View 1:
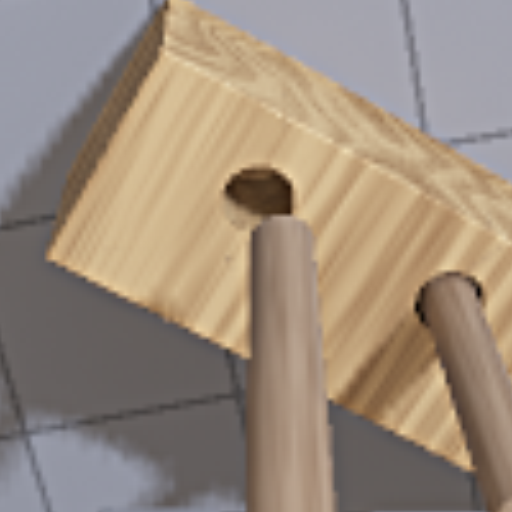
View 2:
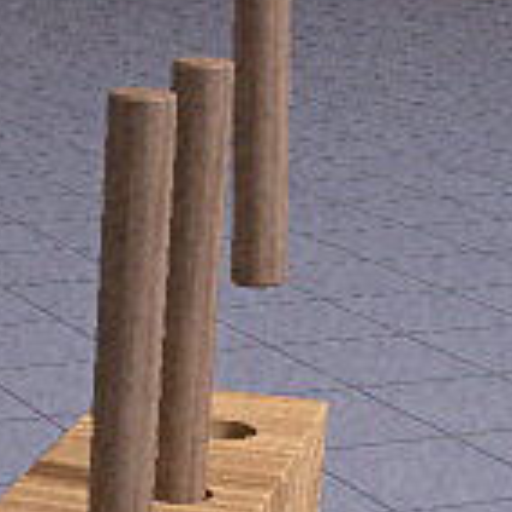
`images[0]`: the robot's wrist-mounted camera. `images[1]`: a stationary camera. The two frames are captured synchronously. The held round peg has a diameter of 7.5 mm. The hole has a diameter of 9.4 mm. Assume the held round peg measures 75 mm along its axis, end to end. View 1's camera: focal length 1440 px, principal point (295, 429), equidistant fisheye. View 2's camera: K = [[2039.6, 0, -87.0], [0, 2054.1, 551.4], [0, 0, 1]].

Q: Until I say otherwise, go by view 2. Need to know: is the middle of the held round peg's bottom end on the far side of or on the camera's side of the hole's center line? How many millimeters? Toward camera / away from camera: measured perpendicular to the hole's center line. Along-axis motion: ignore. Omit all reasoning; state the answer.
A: 0.9 mm to the camera's side
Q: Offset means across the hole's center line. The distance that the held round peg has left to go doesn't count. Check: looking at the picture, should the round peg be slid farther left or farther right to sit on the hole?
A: Farther left
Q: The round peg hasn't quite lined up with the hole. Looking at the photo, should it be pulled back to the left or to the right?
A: It should be pulled back to the left.
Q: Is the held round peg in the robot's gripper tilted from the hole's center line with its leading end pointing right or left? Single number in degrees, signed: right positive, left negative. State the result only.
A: 4
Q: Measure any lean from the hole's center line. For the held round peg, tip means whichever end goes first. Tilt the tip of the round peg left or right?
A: Left
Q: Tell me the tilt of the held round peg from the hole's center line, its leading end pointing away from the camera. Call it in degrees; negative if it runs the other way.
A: -1
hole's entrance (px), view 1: (258, 200)
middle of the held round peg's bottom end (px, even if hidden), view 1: (281, 242)
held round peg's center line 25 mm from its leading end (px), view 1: (285, 350)
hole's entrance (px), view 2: (223, 429)
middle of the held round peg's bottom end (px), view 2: (258, 283)
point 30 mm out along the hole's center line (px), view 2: (239, 217)
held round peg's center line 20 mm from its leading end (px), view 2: (260, 134)
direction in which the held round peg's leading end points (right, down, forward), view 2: [0.04, 0.94, 0.33]
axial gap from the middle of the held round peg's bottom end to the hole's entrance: 21.4 mm
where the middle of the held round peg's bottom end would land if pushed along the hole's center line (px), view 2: (247, 433)
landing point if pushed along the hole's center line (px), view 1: (274, 179)
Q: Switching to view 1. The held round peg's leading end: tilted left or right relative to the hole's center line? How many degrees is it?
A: 2° right
